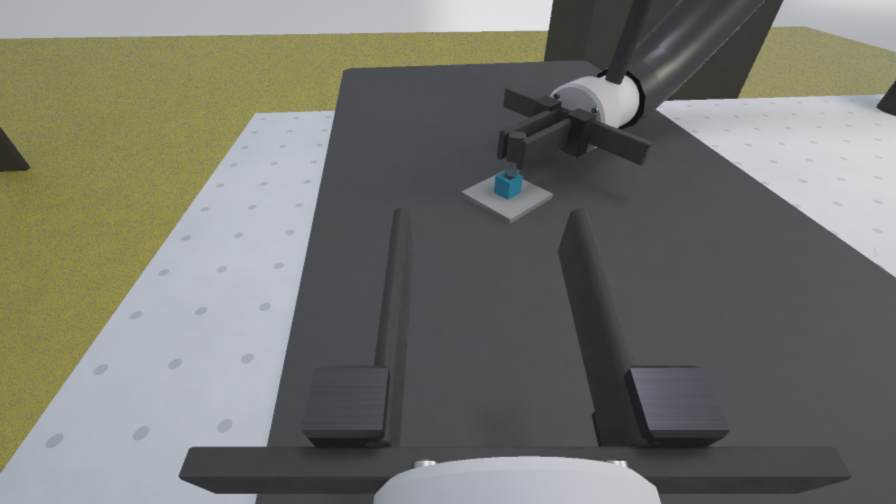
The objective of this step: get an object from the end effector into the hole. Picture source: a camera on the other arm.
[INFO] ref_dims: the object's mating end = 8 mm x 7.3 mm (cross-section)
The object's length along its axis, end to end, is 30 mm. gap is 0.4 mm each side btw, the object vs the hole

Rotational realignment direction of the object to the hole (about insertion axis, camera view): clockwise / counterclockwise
clockwise
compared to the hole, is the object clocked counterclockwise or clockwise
counterclockwise
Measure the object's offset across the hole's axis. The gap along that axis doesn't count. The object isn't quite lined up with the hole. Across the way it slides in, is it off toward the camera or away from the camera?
away
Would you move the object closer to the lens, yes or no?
Yes
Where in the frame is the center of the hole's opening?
(509, 176)
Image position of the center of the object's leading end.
(512, 174)
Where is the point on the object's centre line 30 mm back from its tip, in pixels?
(517, 135)
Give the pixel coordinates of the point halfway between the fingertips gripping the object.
(510, 150)
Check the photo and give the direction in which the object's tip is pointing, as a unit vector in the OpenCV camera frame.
[0.00, 0.76, 0.65]
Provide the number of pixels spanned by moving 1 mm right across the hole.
1.4
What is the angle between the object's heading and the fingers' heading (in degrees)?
89.1°
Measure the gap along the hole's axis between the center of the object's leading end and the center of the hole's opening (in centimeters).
0.0 cm
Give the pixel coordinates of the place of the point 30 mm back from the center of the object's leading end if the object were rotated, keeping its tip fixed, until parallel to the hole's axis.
(517, 135)
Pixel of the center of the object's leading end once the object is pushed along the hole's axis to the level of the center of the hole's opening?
(512, 174)
